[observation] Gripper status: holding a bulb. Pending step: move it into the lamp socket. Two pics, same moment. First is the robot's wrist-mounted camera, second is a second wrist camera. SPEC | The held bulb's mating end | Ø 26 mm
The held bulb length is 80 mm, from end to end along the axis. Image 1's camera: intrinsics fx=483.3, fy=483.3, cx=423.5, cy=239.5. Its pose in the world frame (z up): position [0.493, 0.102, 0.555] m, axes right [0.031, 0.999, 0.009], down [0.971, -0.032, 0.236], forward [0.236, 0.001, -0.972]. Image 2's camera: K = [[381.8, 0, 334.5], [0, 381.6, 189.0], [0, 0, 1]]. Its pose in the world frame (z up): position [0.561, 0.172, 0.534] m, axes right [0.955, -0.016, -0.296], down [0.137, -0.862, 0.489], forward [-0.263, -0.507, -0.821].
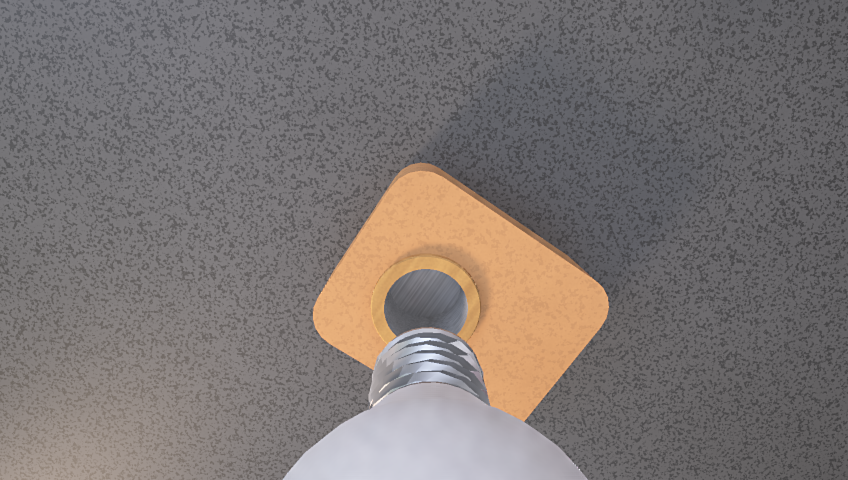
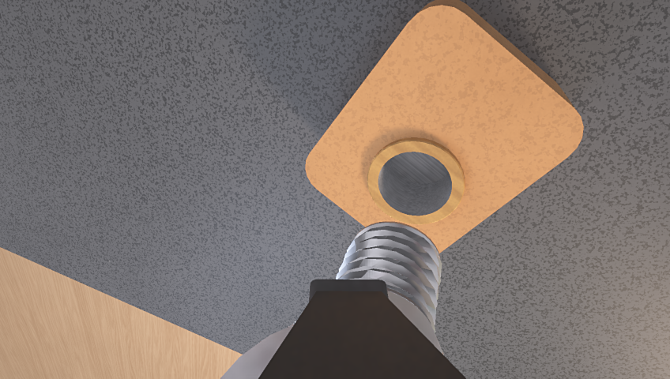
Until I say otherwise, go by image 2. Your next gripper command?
It's lined up and straight, so push it straight in.

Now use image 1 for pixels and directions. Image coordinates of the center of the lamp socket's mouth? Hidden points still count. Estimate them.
(425, 309)

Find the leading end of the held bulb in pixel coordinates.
(427, 374)

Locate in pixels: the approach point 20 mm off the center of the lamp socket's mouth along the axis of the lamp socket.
(426, 335)

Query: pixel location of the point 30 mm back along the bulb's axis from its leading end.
(430, 460)

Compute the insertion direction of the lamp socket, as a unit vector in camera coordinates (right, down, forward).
[-0.01, -0.24, 0.97]

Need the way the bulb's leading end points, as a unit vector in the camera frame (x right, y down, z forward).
[-0.01, -0.23, 0.97]

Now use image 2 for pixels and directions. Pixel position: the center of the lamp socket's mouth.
(413, 185)

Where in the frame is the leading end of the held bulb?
(394, 257)

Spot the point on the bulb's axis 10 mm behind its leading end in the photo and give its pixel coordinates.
(388, 281)

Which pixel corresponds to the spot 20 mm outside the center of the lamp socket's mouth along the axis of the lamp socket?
(406, 214)

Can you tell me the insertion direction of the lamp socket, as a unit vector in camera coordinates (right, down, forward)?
[0.30, -0.49, 0.82]

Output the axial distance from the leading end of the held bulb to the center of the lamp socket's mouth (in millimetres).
41.8 mm

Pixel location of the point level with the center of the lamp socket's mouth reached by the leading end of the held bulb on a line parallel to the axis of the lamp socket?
(413, 185)

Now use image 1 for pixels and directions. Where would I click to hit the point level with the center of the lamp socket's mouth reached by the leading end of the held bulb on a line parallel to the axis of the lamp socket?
(425, 308)
